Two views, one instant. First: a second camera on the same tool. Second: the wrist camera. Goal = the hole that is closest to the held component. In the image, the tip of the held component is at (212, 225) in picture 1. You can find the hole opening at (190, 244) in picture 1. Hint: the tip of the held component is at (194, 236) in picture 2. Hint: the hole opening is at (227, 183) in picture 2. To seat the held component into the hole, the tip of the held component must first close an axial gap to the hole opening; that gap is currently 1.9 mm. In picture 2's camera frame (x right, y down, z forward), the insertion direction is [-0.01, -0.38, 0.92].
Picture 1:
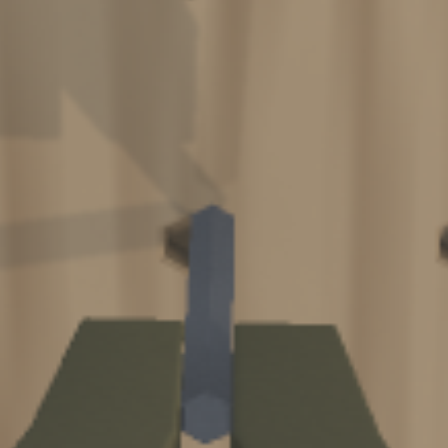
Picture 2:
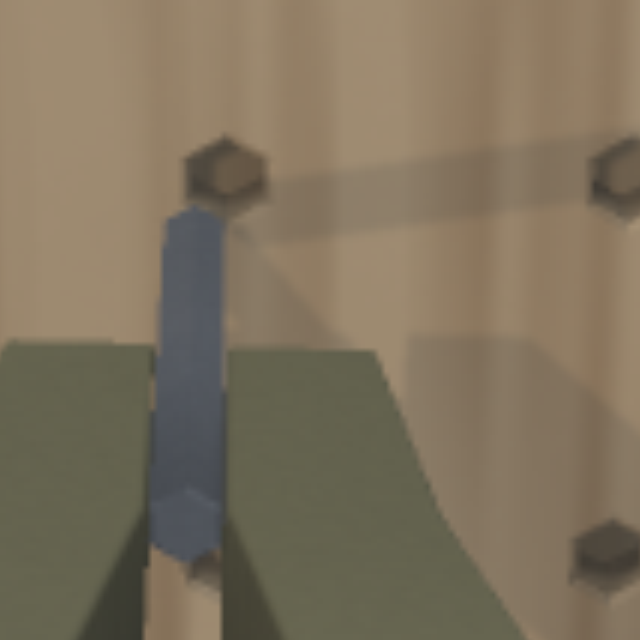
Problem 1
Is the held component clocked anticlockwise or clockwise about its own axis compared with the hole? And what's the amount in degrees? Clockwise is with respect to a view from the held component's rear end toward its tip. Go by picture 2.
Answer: Clockwise, 2 degrees
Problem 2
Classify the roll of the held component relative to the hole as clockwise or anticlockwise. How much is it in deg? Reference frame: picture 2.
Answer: Clockwise, 2 degrees
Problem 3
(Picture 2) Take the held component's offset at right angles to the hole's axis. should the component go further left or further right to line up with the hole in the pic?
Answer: further right
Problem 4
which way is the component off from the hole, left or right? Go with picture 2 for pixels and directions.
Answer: left
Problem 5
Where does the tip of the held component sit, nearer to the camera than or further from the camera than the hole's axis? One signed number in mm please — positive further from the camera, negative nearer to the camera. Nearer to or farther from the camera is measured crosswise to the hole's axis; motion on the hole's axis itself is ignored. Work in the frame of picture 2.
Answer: 2
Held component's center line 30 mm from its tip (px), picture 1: (207, 392)
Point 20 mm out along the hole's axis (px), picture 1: (184, 349)
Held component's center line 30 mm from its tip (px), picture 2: (186, 486)
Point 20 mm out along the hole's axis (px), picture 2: (226, 333)
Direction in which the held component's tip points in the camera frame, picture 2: [-0.01, -0.38, 0.92]
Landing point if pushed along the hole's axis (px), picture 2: (194, 223)
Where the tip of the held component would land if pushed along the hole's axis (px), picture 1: (212, 217)
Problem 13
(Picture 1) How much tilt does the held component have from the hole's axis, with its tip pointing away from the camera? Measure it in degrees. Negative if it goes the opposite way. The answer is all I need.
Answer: 0
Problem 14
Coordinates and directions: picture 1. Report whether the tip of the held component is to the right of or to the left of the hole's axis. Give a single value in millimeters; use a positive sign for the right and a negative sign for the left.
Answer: 2
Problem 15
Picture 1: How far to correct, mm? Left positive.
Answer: 2 mm
